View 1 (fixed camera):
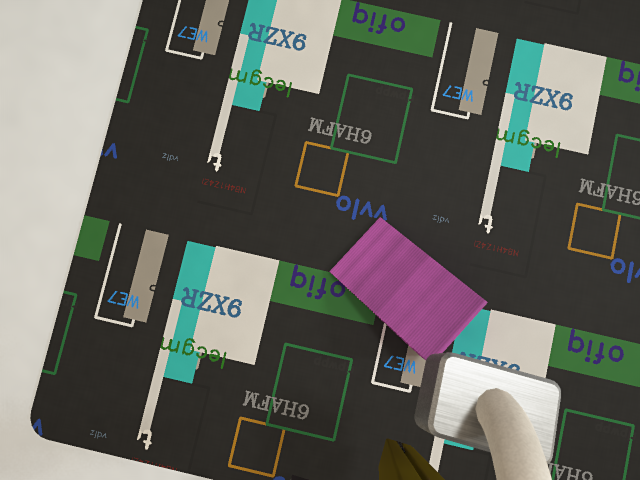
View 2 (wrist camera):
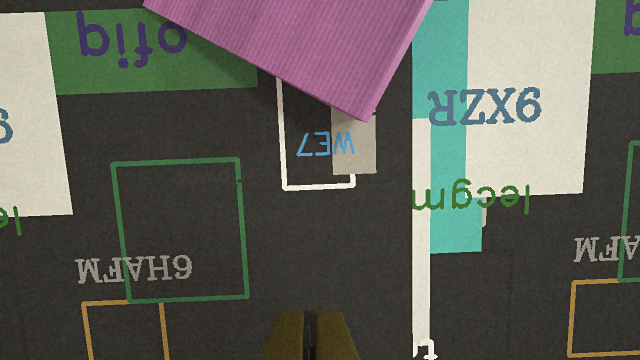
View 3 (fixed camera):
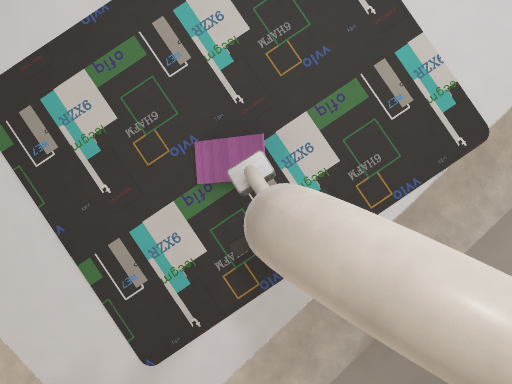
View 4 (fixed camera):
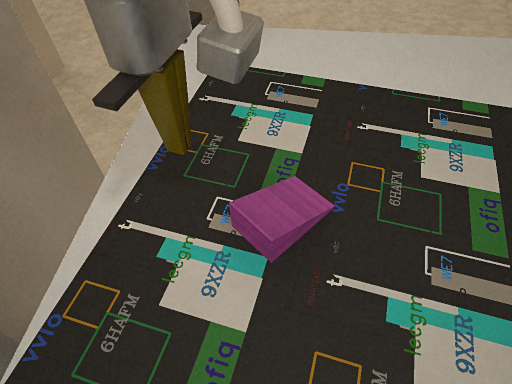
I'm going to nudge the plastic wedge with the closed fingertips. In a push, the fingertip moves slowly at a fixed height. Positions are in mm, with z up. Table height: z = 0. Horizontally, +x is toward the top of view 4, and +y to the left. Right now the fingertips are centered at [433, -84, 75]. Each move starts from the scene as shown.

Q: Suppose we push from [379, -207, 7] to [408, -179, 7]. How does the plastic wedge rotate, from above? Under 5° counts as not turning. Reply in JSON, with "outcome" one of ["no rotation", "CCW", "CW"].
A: {"outcome": "CCW"}

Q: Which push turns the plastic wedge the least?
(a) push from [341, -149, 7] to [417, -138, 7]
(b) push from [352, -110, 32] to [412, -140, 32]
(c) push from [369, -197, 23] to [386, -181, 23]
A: (c)

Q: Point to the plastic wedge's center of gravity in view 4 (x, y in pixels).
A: [275, 216]

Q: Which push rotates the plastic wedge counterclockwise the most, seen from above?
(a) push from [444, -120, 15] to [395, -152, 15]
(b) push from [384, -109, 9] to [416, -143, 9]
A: (a)

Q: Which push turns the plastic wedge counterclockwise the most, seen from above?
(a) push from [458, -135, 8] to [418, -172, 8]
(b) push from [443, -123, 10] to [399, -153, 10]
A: (b)
